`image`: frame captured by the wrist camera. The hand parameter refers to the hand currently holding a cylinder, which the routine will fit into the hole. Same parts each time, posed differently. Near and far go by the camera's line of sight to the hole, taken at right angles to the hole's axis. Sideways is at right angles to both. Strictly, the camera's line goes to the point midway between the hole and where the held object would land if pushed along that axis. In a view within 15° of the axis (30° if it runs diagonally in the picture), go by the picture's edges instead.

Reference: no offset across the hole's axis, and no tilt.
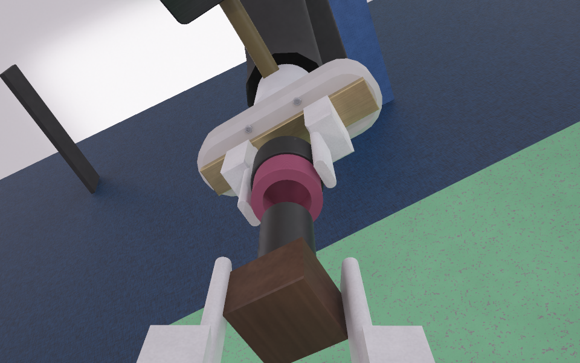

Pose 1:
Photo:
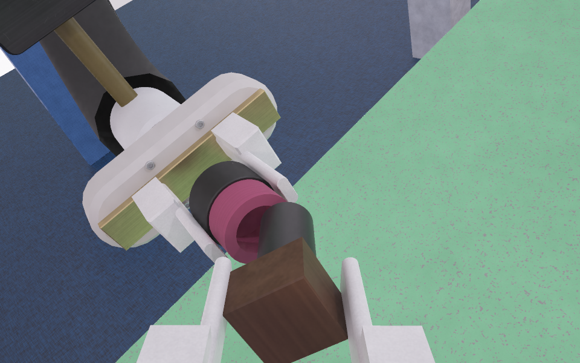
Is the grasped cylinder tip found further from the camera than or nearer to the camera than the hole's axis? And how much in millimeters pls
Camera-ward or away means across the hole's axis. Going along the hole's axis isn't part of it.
2.9 mm further
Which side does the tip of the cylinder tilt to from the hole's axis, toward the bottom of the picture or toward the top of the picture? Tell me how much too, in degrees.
25 degrees up
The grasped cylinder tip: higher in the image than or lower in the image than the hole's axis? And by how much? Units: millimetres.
8.9 mm higher
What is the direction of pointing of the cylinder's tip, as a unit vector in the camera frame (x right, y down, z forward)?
[0.00, -0.45, 0.89]

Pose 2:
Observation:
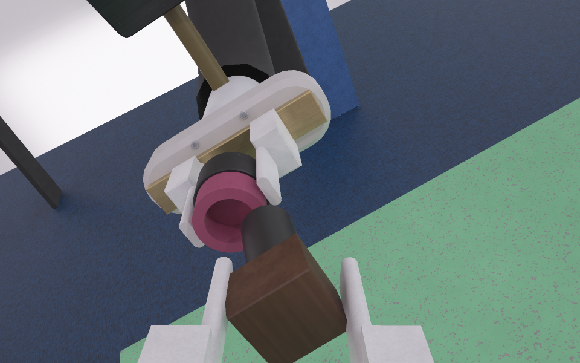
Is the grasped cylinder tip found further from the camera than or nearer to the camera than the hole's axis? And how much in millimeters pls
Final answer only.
3.1 mm nearer
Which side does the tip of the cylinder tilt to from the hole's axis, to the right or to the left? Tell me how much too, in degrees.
6 degrees left
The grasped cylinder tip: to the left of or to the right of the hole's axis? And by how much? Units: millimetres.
15.8 mm right
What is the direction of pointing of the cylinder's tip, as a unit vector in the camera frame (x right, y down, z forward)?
[-0.18, -0.41, 0.90]

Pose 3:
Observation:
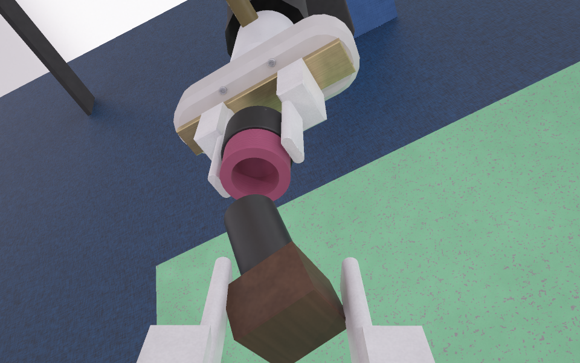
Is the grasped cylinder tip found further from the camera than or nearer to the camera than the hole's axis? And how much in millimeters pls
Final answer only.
3.1 mm nearer
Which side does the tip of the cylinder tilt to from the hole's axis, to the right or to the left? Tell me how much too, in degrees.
18 degrees left
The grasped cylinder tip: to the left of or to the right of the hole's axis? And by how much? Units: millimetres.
0.3 mm left
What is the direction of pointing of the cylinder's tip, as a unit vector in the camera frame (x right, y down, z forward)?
[-0.32, -0.57, 0.76]

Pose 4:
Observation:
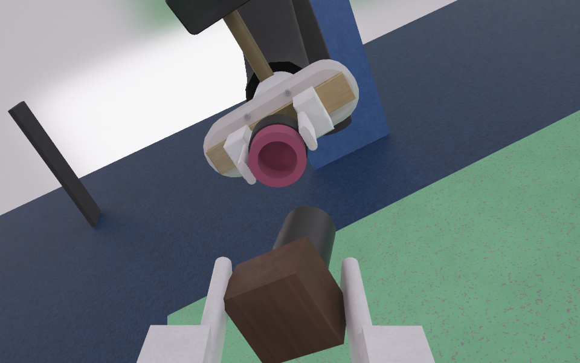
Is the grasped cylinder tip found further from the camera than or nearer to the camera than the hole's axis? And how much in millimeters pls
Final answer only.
5.6 mm further
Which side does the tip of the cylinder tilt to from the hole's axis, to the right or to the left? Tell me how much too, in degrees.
12 degrees right
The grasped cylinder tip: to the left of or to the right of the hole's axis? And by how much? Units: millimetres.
14.7 mm right
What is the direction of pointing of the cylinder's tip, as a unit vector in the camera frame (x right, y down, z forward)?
[0.20, -0.39, 0.90]

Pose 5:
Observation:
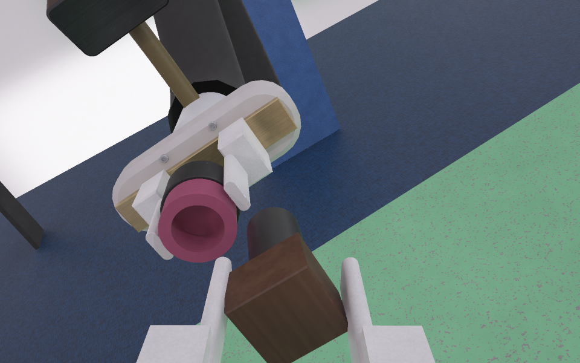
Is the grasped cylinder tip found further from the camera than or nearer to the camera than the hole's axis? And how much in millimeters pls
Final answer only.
1.1 mm nearer
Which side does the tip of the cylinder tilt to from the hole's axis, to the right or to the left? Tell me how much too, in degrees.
0 degrees
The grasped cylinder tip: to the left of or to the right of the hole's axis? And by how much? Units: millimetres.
31.3 mm right
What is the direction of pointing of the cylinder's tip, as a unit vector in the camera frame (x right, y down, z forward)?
[-0.13, -0.38, 0.92]

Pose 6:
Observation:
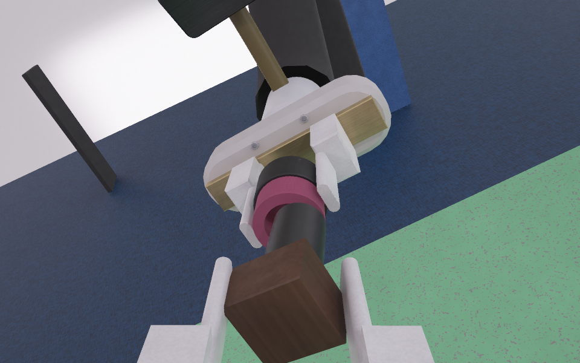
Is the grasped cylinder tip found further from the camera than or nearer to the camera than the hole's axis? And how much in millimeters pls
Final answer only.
7.6 mm nearer
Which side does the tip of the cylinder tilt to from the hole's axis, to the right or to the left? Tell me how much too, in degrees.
4 degrees right
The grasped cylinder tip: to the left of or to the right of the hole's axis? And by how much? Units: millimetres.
4.6 mm right
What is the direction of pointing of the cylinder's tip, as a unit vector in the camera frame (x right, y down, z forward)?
[0.11, -0.44, 0.89]

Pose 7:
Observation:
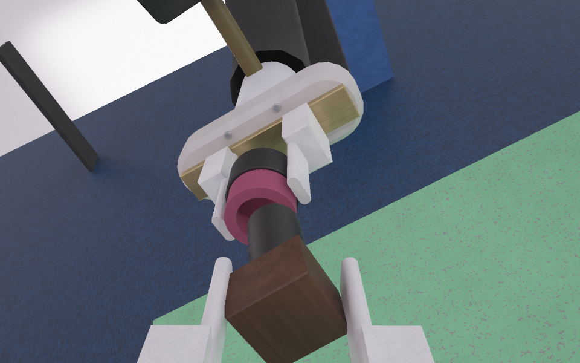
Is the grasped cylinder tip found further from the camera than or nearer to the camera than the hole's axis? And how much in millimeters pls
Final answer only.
6.7 mm nearer
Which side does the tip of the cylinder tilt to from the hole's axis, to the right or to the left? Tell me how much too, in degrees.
7 degrees left
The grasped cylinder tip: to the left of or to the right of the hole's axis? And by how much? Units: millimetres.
5.8 mm right
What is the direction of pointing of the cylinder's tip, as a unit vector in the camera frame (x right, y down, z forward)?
[-0.12, -0.43, 0.90]
